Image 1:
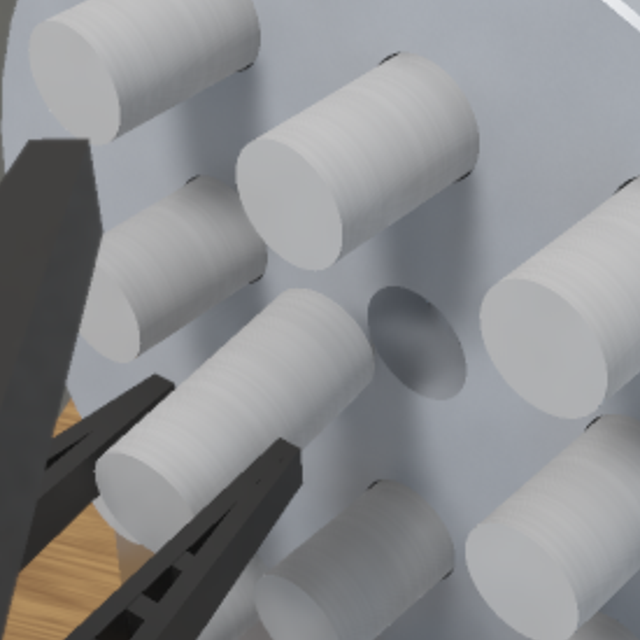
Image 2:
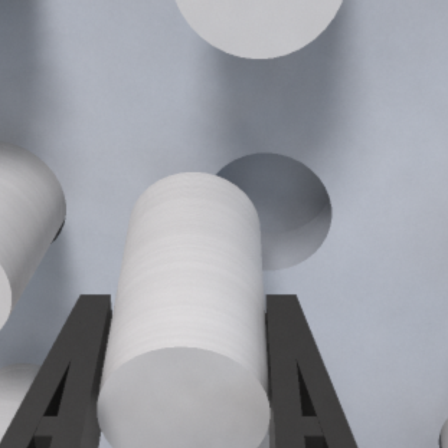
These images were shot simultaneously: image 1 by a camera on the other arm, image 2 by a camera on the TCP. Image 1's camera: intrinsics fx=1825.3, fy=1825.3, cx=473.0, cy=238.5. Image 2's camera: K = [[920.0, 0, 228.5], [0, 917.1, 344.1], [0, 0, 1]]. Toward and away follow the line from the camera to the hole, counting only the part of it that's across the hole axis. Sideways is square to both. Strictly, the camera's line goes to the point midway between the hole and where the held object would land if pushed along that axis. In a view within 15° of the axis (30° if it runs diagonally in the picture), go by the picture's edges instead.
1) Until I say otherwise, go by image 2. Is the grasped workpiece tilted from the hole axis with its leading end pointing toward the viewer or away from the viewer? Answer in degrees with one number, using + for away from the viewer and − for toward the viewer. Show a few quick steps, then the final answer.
Leading end at [194, 231]
30 mm back along its center line: [188, 339]
If it were straight, that would be at [164, 329]
The difference has a component of 4.9 px away from the viewer
At about 5.83 px/mm, that's 4.9 / 5.83 = 0.8 mm
Its tail end leans asin(0.8 / 30) = 2° that way, so its leading end points toward the viewer
Answer: -2
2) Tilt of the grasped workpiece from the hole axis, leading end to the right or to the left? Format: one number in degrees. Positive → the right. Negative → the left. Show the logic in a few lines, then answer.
Leading end at [194, 231]
30 mm back along its center line: [188, 339]
If it were straight, that would be at [164, 329]
The difference has a component of 24.7 px to the right
At about 7.12 px/mm, that's 24.7 / 7.12 = 3.5 mm
Its tail end leans asin(3.5 / 30) = 7° that way, so its leading end points to the left
Answer: -7
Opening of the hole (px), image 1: [416, 343]
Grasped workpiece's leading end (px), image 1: [323, 340]
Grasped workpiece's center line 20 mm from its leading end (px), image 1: [251, 408]
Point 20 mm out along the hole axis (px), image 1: [338, 401]
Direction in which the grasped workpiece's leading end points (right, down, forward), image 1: [0.55, -0.54, 0.64]
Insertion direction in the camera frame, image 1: [0.63, -0.46, 0.63]
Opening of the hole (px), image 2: [266, 213]
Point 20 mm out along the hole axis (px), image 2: [257, 269]
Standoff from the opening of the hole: 11.8 mm
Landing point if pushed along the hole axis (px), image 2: [203, 201]
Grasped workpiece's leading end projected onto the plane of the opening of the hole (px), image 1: [368, 307]
